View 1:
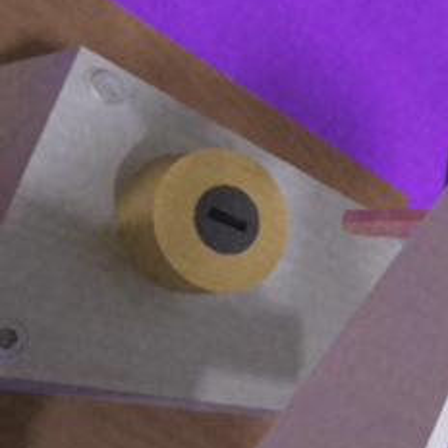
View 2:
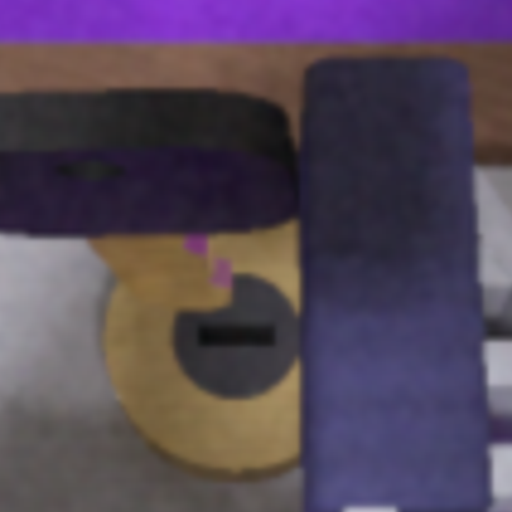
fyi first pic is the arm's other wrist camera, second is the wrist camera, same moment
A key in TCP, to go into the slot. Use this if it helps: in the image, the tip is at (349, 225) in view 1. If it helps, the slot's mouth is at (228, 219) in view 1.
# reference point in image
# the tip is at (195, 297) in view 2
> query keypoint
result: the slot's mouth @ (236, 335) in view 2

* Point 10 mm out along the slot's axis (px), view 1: (265, 216)
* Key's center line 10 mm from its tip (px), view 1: (391, 224)
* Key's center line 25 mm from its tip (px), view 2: (156, 238)
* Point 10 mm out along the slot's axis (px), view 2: (235, 312)
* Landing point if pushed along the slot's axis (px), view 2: (206, 383)
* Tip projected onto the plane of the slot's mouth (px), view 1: (205, 238)
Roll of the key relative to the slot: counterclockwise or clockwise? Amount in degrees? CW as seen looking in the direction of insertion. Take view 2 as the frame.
0°
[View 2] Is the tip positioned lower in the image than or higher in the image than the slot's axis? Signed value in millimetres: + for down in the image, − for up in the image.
5.4
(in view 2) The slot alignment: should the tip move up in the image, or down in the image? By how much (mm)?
5.4 mm up
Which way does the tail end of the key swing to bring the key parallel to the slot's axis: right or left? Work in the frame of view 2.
Right
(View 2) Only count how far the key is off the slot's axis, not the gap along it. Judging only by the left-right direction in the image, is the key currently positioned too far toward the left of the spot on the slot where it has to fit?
Yes
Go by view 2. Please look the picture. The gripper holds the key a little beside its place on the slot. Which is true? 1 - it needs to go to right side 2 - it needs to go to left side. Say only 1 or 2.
1
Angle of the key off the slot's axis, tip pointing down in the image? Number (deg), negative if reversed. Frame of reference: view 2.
-6
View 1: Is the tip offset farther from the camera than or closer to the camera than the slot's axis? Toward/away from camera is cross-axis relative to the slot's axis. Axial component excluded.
Closer
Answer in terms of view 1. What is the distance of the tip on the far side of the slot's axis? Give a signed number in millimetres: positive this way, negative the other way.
-5.3
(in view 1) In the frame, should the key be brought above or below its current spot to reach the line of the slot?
Above
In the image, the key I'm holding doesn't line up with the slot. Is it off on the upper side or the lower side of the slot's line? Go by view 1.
lower
